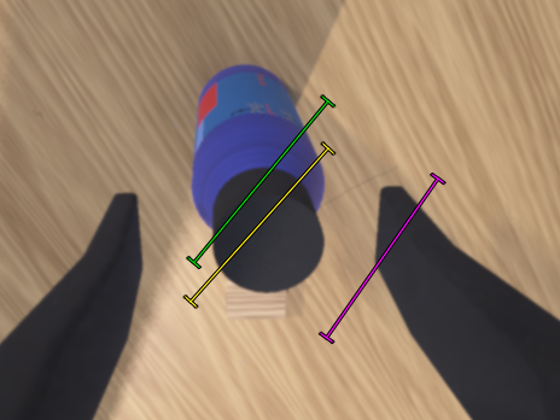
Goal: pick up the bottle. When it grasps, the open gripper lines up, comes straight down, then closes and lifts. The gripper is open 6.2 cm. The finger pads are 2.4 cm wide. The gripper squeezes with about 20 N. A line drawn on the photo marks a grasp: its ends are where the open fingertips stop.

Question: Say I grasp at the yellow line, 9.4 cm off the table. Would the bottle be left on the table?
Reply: No
